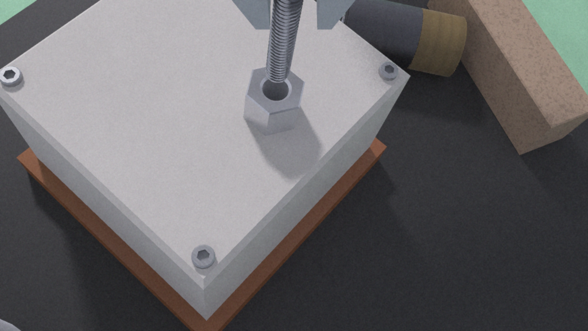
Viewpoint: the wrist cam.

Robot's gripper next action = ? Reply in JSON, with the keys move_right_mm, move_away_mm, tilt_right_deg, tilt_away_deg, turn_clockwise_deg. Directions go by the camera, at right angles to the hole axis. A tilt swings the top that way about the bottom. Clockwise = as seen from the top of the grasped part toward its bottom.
{"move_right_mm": 0.3, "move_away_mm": 2.9, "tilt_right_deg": 1, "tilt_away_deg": 5, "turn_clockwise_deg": 0}
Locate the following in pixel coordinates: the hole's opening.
(275, 87)
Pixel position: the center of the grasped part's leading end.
(277, 72)
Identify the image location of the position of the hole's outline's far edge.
(277, 76)
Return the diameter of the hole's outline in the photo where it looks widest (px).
27 px
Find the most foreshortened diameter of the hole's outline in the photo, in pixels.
23 px
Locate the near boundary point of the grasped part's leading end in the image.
(275, 83)
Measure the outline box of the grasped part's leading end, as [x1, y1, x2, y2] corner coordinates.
[265, 62, 288, 83]
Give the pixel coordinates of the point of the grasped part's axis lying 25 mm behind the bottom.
(286, 14)
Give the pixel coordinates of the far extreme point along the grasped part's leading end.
(279, 62)
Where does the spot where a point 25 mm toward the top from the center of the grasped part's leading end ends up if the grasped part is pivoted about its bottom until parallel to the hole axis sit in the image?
(289, 5)
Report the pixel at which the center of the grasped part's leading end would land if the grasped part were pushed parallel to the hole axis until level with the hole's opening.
(273, 96)
